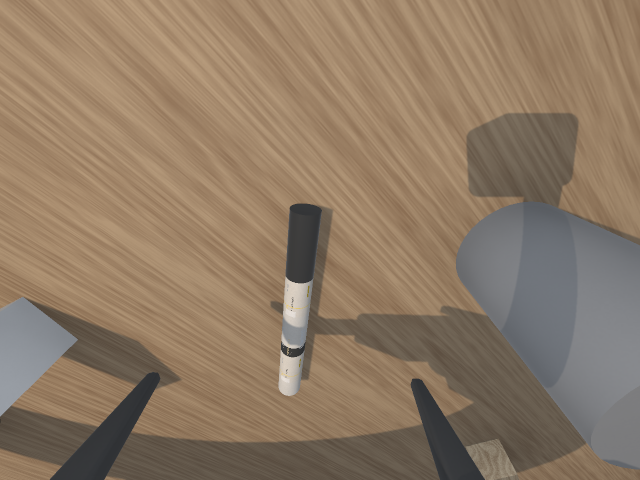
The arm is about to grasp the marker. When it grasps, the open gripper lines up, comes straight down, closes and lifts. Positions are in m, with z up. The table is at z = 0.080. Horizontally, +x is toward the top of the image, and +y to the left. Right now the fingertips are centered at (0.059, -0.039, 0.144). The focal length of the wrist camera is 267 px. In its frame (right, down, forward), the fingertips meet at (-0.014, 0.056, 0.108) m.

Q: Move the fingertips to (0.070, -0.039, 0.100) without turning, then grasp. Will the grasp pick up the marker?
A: No.

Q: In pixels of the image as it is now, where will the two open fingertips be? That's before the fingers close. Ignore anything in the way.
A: (198, 286) and (389, 292)
